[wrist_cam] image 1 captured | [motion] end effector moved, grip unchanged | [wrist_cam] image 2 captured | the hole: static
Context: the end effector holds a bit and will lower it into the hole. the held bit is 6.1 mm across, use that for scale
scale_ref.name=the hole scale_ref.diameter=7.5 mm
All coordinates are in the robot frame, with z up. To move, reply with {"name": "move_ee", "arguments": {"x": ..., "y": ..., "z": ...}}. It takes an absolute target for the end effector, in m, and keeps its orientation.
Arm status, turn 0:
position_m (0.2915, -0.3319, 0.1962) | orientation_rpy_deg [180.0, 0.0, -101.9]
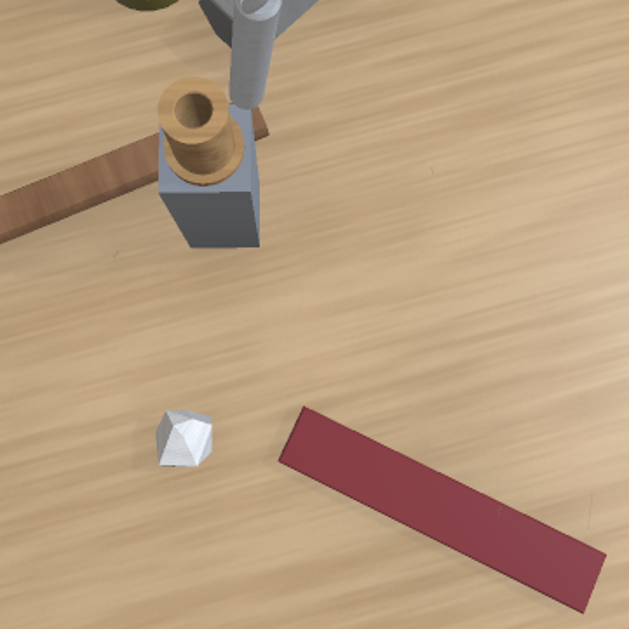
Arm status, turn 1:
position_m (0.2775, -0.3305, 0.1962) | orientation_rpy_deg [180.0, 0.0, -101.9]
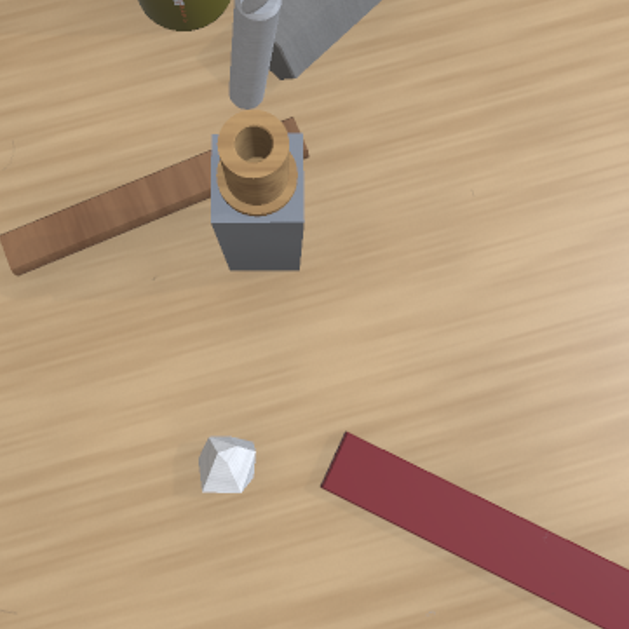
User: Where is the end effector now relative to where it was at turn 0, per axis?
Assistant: (-0.0140, 0.0014, 0.0000)
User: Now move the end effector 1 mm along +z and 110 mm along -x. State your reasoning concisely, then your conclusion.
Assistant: Now at (0.2775, -0.3305, 0.1962)
Move by (-0.1100, 0.0000, 0.0010)
x: 0.2775 - 0.1100 = 0.1675
y: -0.3305 + 0.0000 = -0.3305
z: 0.1962 + 0.0010 = 0.1972
So: {"name": "move_ee", "arguments": {"x": 0.1675, "y": -0.3305, "z": 0.1972}}
